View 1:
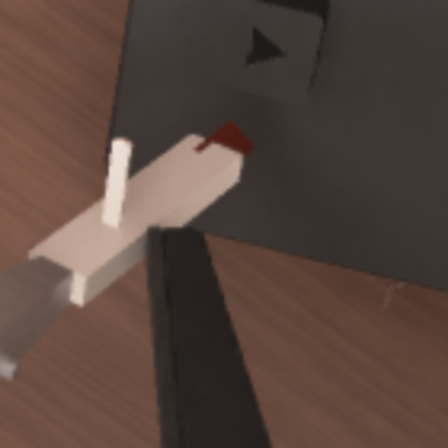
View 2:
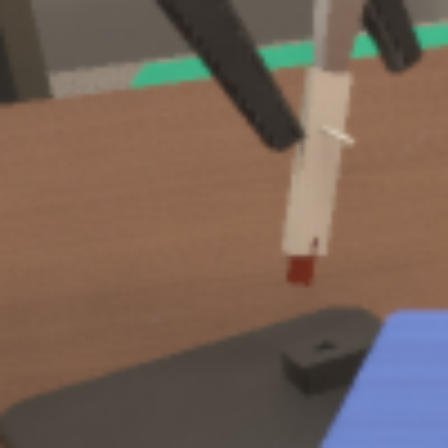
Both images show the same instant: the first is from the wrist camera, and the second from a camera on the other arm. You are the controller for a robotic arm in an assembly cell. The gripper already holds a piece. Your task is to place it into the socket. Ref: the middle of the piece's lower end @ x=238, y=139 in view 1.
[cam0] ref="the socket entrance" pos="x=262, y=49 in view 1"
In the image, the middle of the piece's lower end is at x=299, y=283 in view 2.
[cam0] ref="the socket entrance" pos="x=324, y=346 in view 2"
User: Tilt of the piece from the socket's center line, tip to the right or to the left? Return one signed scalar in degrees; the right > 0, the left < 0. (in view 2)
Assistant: -18.1
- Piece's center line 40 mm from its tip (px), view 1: x=24, y=302
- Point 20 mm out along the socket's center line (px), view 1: x=230, y=133
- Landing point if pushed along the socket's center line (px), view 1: x=252, y=101
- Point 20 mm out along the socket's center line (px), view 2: x=303, y=231
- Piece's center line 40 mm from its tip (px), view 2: x=334, y=40
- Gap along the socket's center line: 9.2 mm

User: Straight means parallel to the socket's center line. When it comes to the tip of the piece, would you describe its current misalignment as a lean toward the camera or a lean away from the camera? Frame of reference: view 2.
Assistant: Toward
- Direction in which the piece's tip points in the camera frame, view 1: [0.56, -0.30, 0.77]

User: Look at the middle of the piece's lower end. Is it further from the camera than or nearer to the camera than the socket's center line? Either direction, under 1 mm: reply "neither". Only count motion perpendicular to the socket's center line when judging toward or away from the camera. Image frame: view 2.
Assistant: Further

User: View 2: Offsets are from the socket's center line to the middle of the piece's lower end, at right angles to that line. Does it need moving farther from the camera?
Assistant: No.
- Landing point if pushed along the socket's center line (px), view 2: x=309, y=334
